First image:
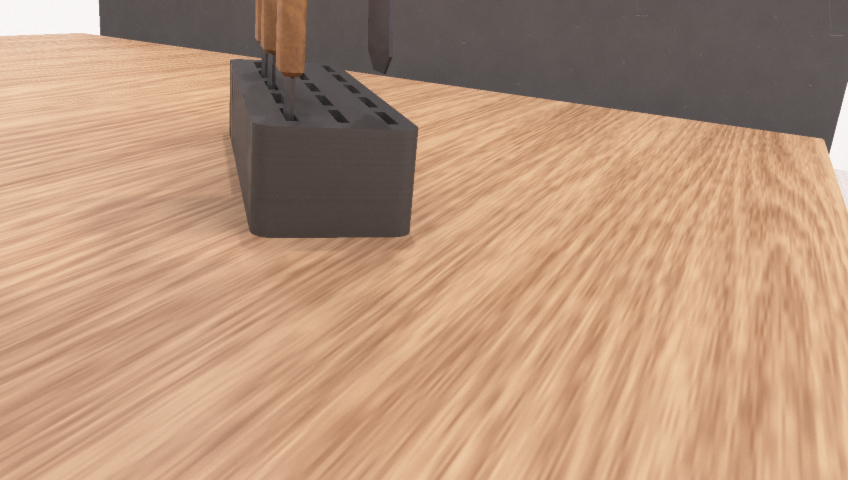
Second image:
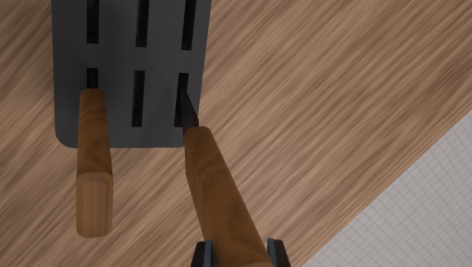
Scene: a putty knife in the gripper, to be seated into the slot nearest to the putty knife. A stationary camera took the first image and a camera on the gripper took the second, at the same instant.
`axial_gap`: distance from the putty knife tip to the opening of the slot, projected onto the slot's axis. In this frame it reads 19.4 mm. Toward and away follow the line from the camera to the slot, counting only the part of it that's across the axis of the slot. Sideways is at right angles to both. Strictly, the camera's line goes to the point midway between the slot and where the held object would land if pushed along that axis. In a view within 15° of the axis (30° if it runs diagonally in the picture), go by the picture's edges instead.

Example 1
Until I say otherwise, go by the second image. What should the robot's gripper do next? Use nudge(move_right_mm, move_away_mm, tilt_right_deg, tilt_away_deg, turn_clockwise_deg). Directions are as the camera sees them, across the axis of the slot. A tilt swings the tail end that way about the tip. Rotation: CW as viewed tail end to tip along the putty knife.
nudge(1.5, 4.6, 3, 1, 8)
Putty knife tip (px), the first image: (379, 72)
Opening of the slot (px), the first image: (386, 117)
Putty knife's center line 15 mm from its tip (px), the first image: (380, 36)
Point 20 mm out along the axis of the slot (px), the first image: (389, 72)
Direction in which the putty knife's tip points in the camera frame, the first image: [-0.03, 0.94, 0.34]
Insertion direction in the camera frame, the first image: [-0.09, 0.94, 0.32]
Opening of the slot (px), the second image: (181, 100)
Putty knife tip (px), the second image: (182, 109)
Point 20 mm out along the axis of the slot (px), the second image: (189, 116)
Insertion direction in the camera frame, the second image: [-0.30, -0.42, 0.85]
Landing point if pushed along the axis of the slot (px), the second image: (174, 94)
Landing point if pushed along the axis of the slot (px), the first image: (376, 116)

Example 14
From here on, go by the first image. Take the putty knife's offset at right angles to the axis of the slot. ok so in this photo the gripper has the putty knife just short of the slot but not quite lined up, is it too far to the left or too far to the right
too far to the left

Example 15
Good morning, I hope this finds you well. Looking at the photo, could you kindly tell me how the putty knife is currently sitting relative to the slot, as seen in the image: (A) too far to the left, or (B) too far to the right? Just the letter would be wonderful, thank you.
A
